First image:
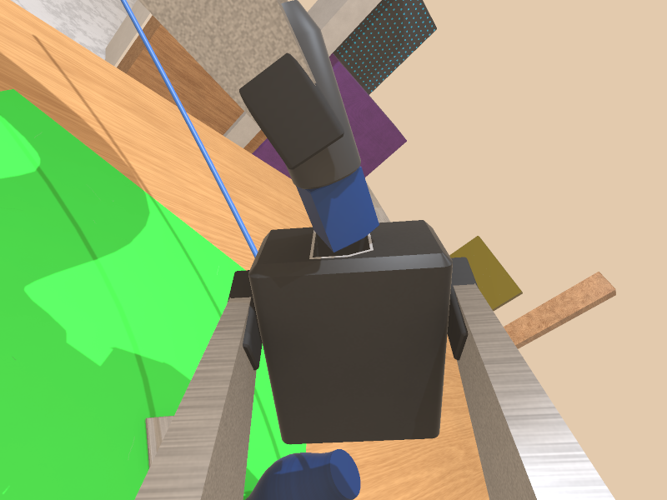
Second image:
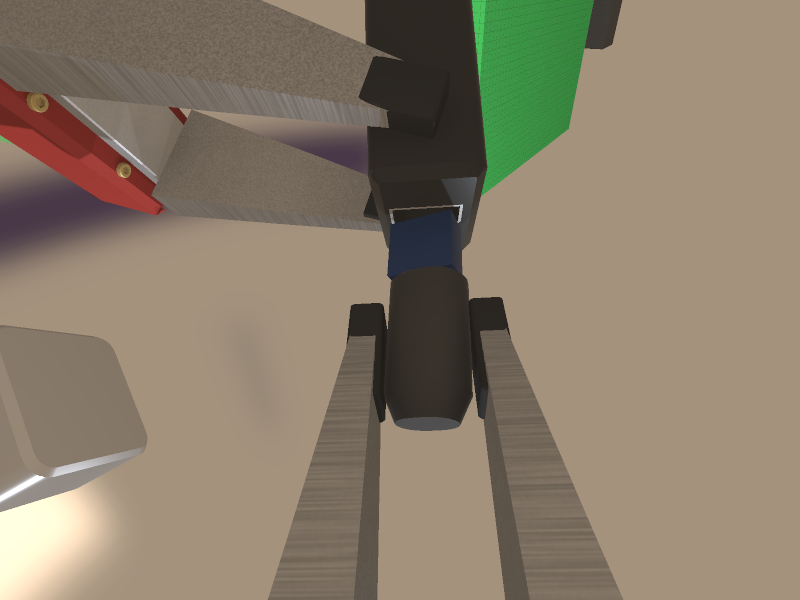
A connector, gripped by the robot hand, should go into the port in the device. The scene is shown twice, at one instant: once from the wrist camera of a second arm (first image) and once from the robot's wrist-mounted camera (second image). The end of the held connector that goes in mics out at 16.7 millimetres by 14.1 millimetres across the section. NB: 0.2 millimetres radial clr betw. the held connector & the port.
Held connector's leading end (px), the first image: (347, 230)
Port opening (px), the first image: (341, 241)
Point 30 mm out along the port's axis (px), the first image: (333, 124)
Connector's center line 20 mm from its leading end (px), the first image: (321, 159)
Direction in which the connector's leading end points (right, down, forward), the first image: [0.32, 0.83, 0.46]
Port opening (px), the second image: (426, 220)
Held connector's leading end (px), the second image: (429, 232)
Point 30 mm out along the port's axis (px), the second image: (432, 330)
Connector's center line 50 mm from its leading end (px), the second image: (427, 418)
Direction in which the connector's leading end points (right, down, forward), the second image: [0.04, -0.87, 0.48]
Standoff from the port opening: 2.8 mm
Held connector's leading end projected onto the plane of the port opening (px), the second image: (429, 222)
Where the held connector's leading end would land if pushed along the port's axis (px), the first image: (347, 239)
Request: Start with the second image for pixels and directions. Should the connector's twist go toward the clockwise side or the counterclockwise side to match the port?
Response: clockwise
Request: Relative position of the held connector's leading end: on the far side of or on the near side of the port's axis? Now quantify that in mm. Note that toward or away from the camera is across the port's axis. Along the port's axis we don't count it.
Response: Far side, 1.7 mm
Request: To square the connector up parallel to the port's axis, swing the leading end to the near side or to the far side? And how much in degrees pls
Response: Near side, 15 degrees
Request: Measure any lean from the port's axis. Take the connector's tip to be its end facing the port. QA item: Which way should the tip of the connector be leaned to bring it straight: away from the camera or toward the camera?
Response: The tip should be leaned 15° toward the camera.
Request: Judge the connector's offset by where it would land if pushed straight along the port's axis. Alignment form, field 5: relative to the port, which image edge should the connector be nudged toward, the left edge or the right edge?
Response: Left edge
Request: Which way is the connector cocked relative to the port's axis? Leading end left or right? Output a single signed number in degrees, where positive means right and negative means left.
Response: 3
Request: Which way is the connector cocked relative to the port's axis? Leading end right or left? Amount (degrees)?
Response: Right, 3 degrees
